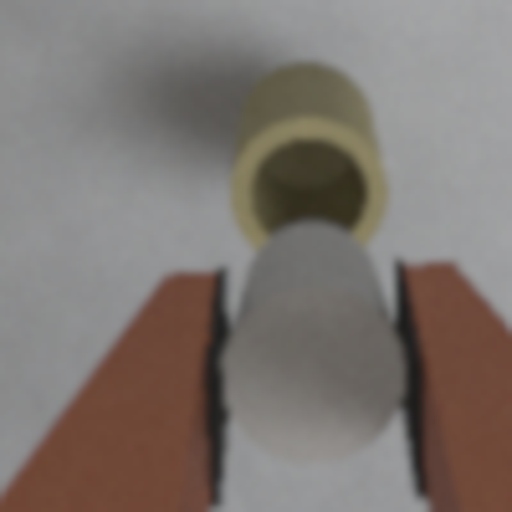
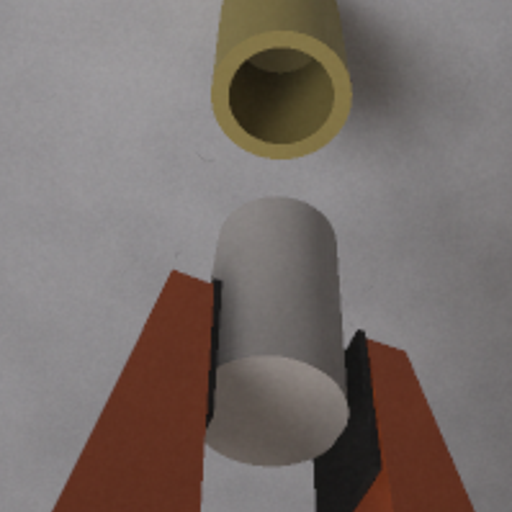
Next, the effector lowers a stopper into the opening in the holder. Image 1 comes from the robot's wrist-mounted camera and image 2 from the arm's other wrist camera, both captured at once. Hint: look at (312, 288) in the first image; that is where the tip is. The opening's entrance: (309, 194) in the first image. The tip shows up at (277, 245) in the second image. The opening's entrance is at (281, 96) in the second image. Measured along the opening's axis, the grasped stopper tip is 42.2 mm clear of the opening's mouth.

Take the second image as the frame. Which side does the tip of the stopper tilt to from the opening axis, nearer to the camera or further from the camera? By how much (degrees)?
nearer, 5.6°

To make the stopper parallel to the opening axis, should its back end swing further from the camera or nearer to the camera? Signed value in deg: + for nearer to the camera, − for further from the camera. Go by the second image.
5.6

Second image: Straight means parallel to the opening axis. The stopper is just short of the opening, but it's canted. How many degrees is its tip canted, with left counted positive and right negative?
-2.2°

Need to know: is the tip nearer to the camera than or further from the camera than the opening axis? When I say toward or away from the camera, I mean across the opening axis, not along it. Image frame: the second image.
further

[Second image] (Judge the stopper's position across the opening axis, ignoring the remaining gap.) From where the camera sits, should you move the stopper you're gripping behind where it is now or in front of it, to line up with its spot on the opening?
In front

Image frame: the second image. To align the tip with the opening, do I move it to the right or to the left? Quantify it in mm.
right, 0.9 mm

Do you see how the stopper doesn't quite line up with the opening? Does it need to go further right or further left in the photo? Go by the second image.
It needs to go further right.

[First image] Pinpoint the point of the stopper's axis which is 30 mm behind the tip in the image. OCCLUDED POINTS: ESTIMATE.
(313, 374)

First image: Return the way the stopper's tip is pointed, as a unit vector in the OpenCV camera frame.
[-0.04, -0.10, 0.99]

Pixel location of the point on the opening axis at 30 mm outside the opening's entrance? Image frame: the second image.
(283, 185)

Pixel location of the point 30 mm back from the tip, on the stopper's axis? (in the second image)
(268, 411)

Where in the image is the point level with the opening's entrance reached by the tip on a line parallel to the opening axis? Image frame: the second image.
(275, 109)

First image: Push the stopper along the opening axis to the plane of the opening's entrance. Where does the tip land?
(308, 179)
